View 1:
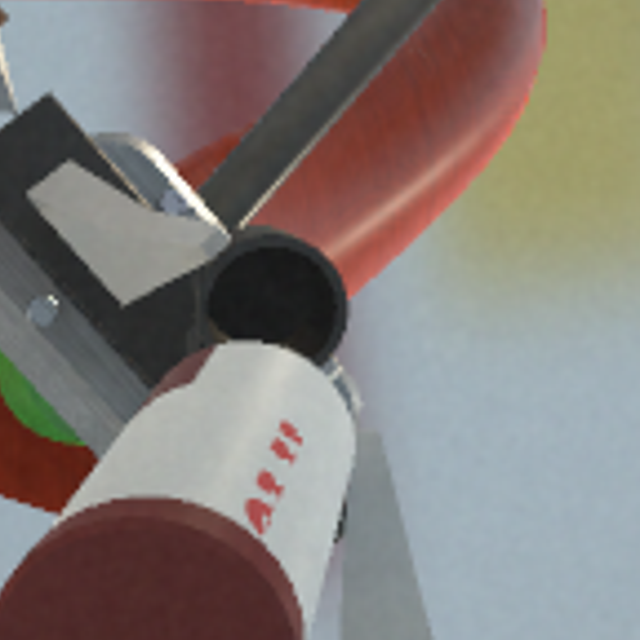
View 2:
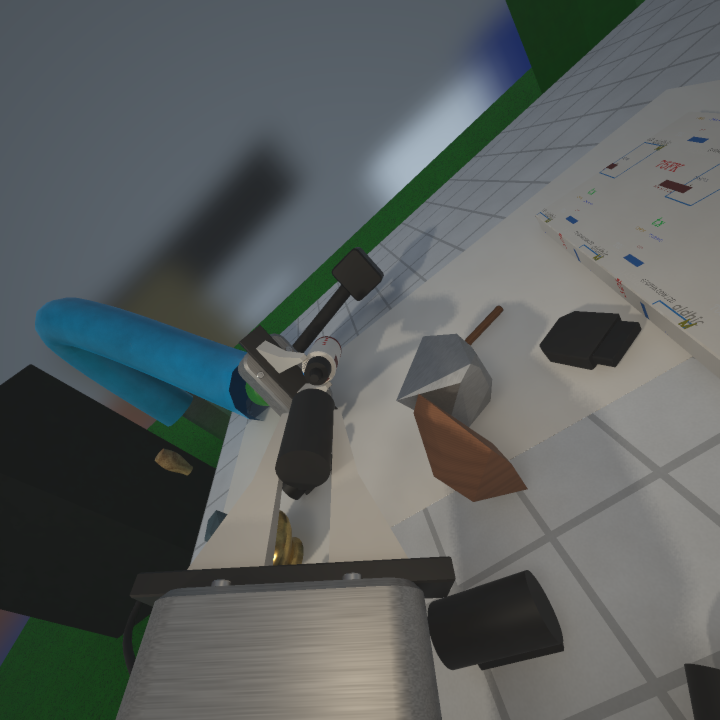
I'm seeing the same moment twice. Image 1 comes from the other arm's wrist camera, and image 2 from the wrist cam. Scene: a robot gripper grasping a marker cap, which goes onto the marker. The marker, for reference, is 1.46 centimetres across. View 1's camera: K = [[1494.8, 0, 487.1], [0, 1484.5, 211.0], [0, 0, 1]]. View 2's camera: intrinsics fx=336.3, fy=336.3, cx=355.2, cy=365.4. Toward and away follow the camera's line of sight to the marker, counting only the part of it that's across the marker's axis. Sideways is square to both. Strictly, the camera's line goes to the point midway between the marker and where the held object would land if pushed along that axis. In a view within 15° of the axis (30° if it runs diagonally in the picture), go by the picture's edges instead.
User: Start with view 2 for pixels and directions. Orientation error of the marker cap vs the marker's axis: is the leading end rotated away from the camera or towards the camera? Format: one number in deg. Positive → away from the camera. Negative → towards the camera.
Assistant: -13
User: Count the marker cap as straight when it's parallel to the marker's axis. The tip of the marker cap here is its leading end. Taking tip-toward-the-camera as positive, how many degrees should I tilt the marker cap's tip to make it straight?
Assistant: -13 degrees
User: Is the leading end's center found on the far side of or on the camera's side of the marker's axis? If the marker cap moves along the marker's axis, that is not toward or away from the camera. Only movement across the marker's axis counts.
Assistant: far side
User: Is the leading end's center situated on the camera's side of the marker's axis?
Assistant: no
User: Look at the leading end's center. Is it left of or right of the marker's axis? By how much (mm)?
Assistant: 4.5 mm right
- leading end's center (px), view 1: (272, 310)
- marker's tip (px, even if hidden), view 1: (276, 385)
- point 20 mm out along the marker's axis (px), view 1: (300, 335)
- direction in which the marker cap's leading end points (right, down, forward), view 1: [0.20, 0.02, -0.98]
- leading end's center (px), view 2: (313, 405)
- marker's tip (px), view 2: (314, 378)
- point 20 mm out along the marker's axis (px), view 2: (308, 392)
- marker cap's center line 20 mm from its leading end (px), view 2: (308, 437)
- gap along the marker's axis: 29.3 mm
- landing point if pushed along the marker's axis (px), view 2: (321, 383)
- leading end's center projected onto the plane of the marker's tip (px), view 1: (232, 378)
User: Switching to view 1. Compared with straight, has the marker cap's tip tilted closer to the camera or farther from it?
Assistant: Closer to the camera.
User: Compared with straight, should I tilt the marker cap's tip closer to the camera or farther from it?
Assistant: Farther from the camera.
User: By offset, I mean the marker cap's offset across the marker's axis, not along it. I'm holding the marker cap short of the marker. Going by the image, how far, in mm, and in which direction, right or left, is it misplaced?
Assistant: 4.4 mm, left
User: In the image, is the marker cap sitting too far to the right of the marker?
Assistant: No
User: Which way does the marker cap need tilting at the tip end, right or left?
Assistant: Left
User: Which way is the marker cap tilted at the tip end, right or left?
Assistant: Right
